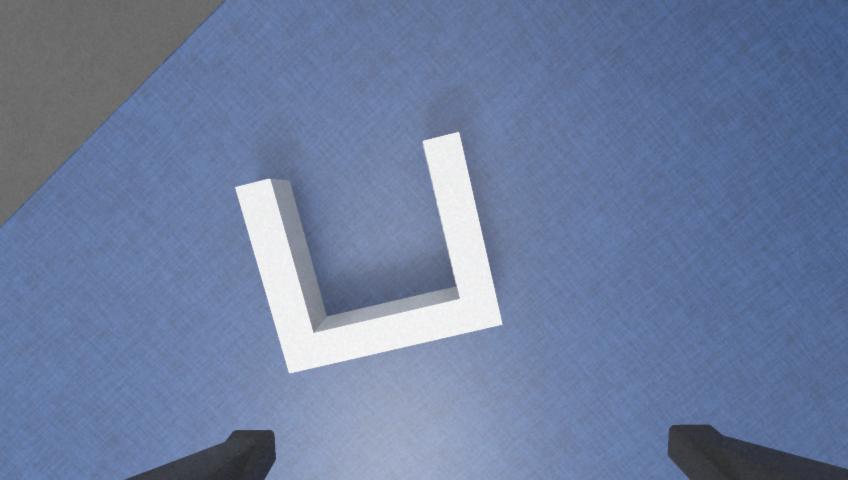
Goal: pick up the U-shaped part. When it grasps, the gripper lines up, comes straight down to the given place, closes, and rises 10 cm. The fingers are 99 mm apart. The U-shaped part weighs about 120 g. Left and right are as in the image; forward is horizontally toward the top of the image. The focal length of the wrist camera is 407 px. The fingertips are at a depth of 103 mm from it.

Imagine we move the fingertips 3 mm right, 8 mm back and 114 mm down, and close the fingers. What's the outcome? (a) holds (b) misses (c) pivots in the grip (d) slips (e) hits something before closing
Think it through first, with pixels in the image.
Open fingertips: [360, 327] and [546, 325]
Their height above the table: 16 mm
Way in: a finger hits the U-shaped part at [355, 328].
Answer: e

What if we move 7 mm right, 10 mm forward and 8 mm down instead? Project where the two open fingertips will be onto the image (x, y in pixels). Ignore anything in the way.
[310, 393] and [678, 389]

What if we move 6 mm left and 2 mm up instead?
[250, 450] and [649, 445]

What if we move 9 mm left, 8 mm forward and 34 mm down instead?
[286, 360] and [581, 356]

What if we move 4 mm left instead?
[260, 445] and [651, 440]
